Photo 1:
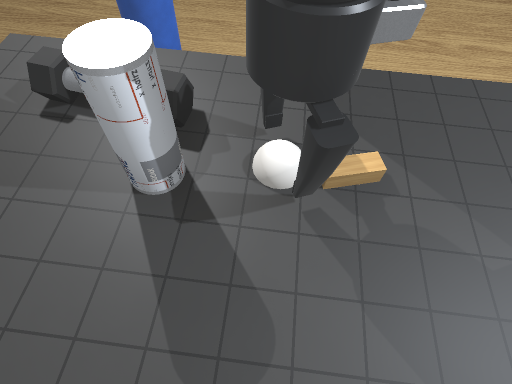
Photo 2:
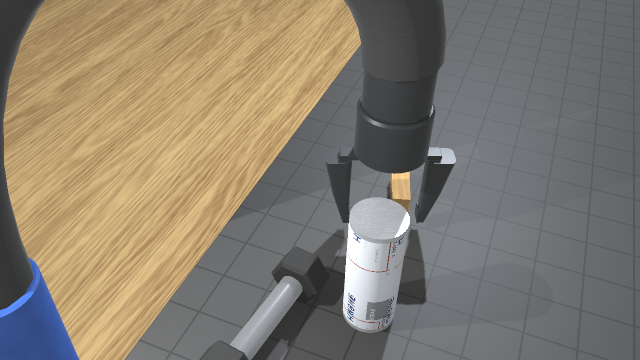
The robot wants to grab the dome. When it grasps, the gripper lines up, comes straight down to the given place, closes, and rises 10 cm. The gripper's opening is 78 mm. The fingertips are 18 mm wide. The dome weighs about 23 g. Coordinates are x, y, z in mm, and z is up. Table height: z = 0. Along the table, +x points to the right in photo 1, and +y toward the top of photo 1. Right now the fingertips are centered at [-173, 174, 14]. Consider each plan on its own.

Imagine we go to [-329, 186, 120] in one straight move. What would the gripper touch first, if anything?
The can

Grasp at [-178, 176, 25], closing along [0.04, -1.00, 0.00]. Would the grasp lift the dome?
No.
